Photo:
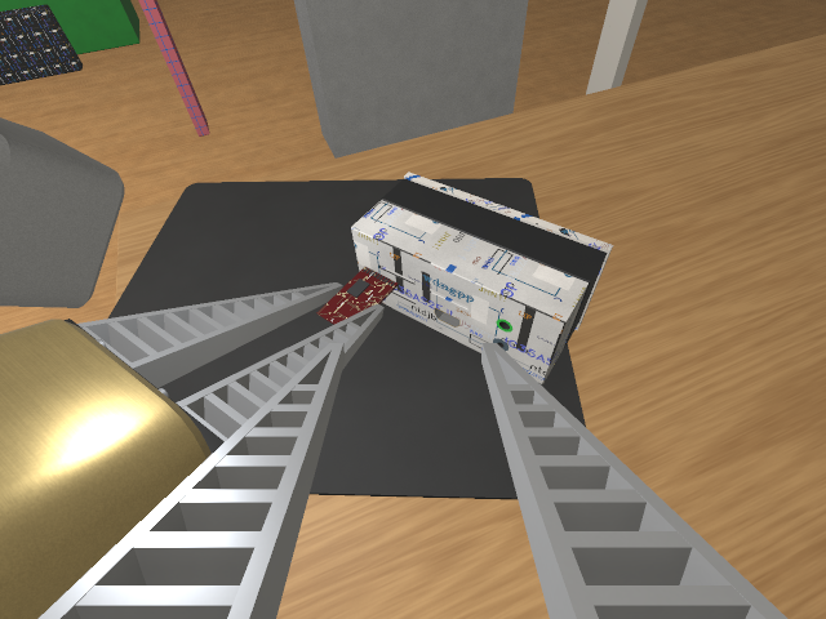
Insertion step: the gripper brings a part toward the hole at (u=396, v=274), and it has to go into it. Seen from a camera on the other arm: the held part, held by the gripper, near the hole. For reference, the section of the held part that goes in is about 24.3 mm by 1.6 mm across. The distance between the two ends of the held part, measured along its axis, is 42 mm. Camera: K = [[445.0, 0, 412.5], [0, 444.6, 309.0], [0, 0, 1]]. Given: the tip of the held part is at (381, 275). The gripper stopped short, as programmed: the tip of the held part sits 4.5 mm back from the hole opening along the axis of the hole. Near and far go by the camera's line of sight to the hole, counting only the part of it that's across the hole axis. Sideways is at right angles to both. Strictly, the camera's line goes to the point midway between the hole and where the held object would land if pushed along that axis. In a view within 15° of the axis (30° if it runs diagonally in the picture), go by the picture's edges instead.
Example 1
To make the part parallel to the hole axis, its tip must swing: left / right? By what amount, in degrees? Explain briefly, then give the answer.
Tip at (381, 275)
30 mm back along its center line: (347, 309)
If it were straight, that would be at (348, 309)
The difference has a component of 0.6 px left
At about 1.84 px/mm, that's 0.6 / 1.84 = 0.3 mm
Its tail end leans asin(0.3 / 30) = 1° that way, so its tip points right
Answer: Left, 1°
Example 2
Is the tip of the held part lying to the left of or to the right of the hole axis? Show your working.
Tip at (381, 275), hole at (396, 274)
Gap along the axis ≈ 4.5 mm
Pushed straight in, it lands at (386, 270)
Its miss has a component of 10.0 px left
Scale that way ≈ 1.73 px/mm
Offset = 10.0 / 1.73 = 5.8 mm
Answer: Left
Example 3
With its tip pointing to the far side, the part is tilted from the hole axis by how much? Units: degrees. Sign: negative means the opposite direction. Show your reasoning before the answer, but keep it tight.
Tip at (381, 275)
30 mm back along its center line: (347, 309)
If it were straight, that would be at (348, 309)
The difference has a component of 0.8 px to the far side
At about 0.77 px/mm, that's 0.8 / 0.77 = 1.0 mm
Its tail end leans asin(1.0 / 30) = 2° that way, so its tip points to the near side
Answer: -2
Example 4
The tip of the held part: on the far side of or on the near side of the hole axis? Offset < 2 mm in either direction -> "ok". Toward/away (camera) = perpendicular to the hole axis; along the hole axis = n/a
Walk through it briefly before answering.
Tip at (381, 275), hole at (396, 274)
Gap along the axis ≈ 4.5 mm
Pushed straight in, it lands at (386, 270)
Its miss has a component of 4.1 px to the far side
Scale that way ≈ 0.91 px/mm
Offset = 4.1 / 0.91 = 4.5 mm
Answer: Far side
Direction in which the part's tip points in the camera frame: [0.58, -0.66, 0.48]
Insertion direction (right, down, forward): [0.56, -0.65, 0.51]
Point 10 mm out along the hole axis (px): (386, 285)
